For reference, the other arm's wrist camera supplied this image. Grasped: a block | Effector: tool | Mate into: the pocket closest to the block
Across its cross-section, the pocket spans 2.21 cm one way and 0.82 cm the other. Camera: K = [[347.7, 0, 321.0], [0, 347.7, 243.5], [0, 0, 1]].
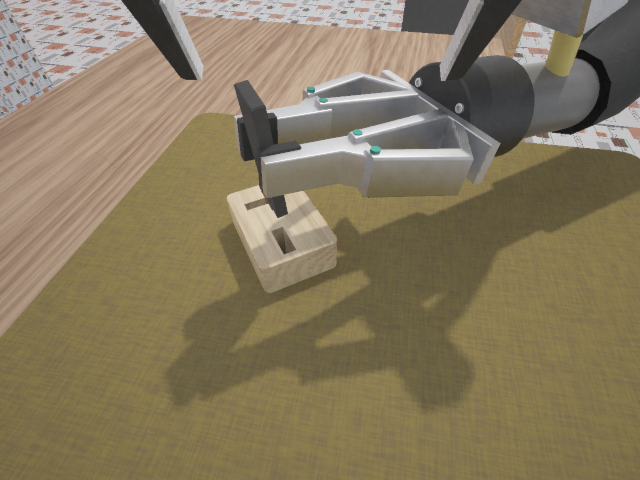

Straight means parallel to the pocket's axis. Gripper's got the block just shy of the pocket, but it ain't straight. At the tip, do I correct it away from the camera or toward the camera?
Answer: Toward
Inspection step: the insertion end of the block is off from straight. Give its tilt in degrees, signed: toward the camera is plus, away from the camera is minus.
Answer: -8°
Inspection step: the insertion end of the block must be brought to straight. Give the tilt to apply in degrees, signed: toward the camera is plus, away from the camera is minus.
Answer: 8°
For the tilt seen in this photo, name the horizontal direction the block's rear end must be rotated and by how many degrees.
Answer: Right, 4°
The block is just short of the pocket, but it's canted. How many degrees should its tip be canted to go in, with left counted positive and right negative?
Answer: +4°
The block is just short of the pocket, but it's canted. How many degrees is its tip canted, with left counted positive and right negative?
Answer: -4°
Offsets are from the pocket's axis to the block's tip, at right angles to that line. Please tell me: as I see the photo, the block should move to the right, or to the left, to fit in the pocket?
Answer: To the right
